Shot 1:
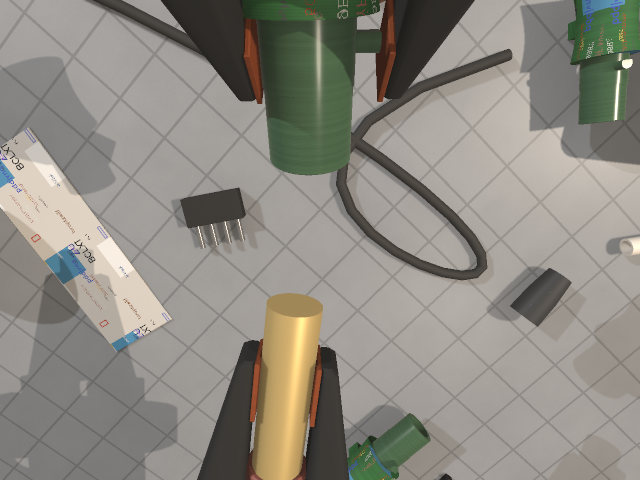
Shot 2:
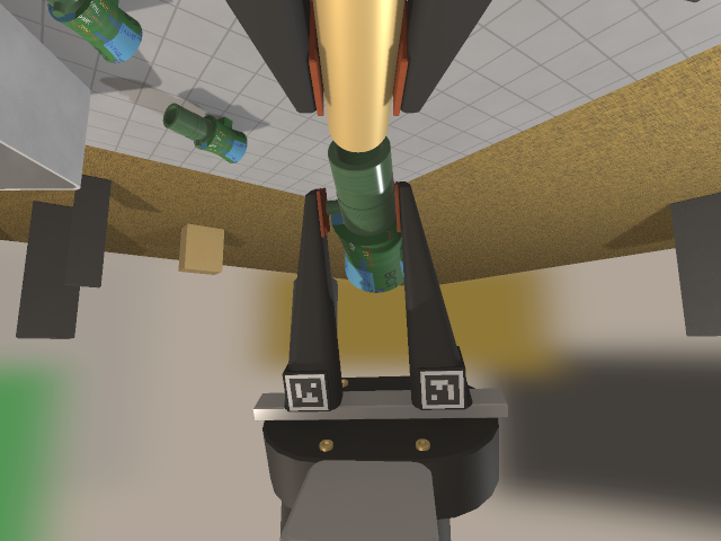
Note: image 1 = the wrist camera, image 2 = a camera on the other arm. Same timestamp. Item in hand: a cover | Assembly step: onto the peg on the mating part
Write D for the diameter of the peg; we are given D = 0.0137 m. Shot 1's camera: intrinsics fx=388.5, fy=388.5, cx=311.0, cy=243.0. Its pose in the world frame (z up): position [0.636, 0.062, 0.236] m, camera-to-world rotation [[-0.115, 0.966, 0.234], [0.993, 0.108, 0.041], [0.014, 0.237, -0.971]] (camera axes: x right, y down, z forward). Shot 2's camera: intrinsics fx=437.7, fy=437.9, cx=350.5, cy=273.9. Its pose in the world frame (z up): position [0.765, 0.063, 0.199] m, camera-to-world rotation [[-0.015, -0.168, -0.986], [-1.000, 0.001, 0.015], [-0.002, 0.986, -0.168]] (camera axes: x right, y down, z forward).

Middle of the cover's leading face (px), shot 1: (310, 157)
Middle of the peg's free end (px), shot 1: (295, 304)
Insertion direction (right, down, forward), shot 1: [-0.12, 0.96, 0.26]
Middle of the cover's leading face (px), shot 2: (358, 148)
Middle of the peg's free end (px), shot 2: (358, 124)
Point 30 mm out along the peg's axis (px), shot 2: (358, 178)
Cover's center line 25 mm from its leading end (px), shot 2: (367, 202)
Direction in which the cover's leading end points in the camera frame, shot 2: [-0.14, -0.54, -0.83]
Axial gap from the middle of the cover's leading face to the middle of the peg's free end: 34.2 mm
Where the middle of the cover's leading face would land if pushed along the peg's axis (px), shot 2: (359, 78)
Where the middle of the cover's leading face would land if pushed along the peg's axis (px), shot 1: (295, 286)

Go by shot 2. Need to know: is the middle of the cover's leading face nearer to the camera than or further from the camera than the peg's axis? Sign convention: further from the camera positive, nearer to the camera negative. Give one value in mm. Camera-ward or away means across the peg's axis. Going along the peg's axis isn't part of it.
11.9

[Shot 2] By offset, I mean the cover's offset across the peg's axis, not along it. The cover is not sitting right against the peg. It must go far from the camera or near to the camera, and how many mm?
Near to the camera, by 11.9 mm.

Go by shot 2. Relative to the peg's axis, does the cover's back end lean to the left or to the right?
Right

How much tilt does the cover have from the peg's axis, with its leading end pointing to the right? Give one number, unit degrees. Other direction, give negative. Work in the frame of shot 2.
-7.6

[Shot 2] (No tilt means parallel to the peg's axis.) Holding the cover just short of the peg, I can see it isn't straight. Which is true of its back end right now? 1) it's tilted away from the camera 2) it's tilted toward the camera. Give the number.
2

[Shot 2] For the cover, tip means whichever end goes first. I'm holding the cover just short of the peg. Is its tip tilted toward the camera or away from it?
Away from the camera.

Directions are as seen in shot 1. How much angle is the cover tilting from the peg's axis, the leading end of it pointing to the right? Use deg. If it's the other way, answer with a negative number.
7.2

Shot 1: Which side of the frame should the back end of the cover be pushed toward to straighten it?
Right
